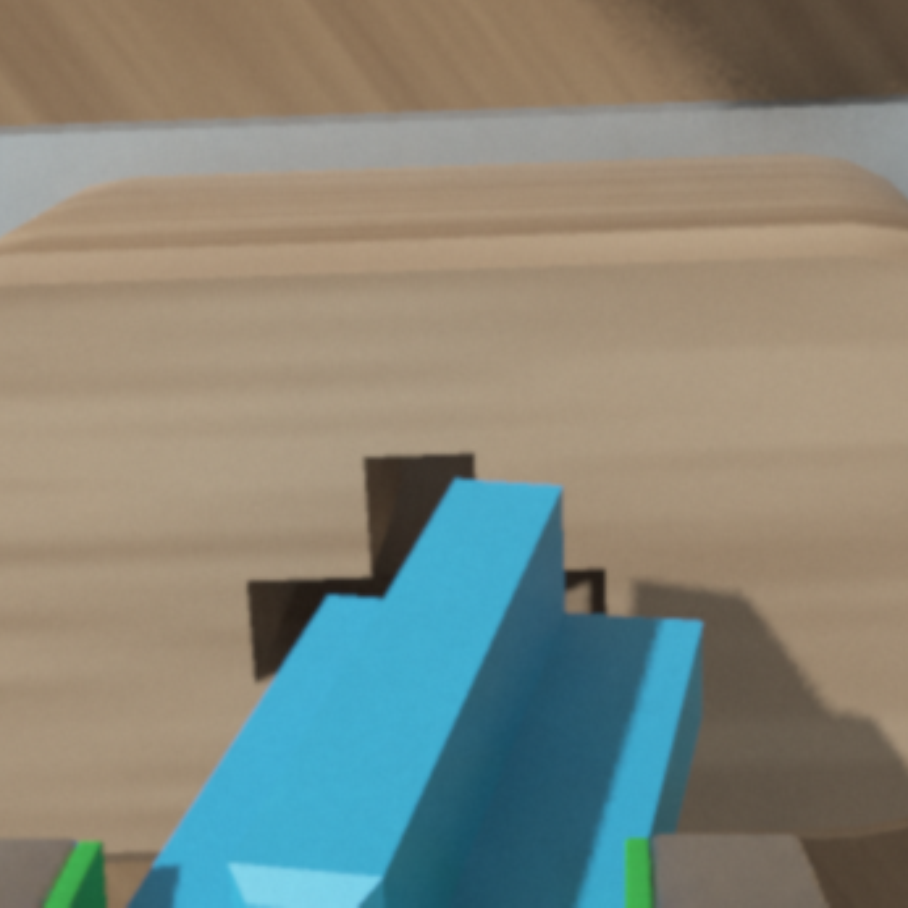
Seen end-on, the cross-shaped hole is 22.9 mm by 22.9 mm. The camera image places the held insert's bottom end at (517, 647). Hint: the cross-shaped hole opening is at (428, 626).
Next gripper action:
Tilt the held insert's rear end 8° right and 8° towards the camera, pivoting on its tip. Shift the held insert 6 mm left and 4 mm away from the camera. Then guide it straight in.

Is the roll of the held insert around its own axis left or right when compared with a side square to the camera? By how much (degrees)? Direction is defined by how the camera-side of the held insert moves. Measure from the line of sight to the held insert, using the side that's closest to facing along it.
22° left

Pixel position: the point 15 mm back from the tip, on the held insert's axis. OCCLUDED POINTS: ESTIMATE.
(456, 790)

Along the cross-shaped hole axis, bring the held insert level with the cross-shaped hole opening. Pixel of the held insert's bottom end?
(524, 587)
